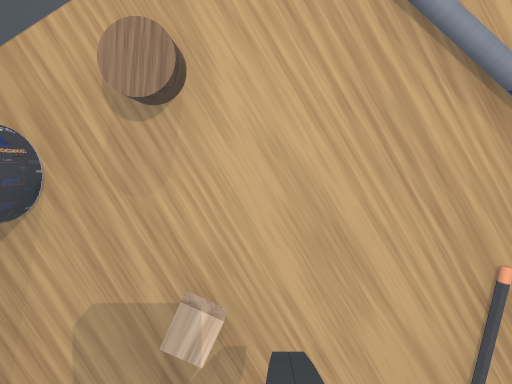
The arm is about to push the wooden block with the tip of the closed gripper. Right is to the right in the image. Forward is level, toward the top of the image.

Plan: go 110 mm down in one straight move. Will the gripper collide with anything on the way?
Yes.
